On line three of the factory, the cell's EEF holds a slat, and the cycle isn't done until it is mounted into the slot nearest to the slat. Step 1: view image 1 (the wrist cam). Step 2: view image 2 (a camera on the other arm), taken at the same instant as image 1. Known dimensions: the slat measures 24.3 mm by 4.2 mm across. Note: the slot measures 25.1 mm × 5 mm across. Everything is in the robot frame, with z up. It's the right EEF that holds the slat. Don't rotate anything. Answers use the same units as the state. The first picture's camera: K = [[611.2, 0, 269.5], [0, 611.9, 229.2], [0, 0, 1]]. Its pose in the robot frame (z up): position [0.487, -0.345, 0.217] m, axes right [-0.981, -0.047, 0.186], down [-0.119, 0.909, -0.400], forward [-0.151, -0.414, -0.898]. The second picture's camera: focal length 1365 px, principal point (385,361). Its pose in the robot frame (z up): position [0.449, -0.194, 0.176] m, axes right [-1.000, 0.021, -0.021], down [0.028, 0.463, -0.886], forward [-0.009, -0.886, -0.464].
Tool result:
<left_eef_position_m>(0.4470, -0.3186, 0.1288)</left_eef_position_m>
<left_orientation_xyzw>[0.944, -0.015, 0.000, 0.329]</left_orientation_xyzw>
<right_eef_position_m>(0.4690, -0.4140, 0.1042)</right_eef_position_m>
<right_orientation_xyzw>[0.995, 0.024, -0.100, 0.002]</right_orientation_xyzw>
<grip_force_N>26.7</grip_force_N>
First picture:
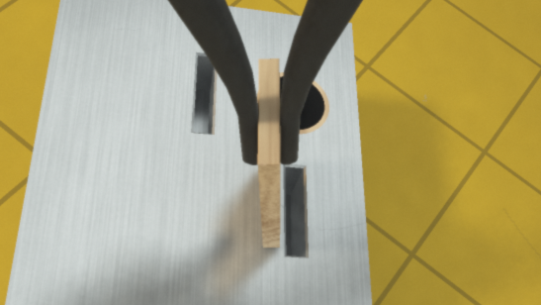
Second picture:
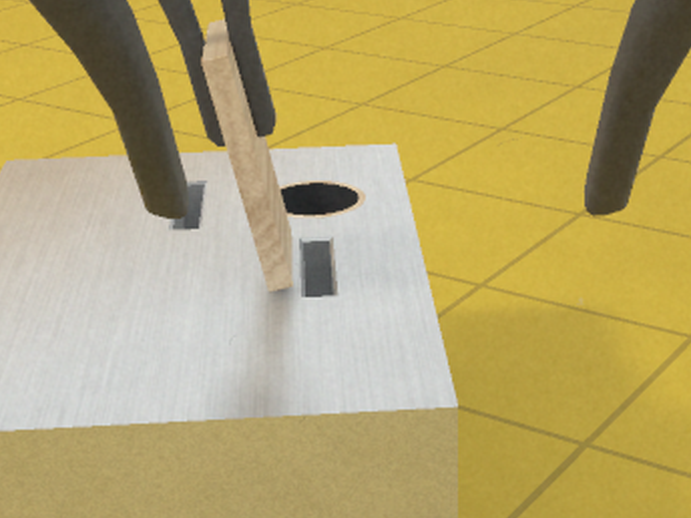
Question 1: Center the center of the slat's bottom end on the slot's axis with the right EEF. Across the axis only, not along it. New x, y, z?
(0.4625, -0.4135, 0.1042)
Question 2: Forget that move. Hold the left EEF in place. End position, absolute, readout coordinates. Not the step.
(0.4470, -0.3186, 0.1288)
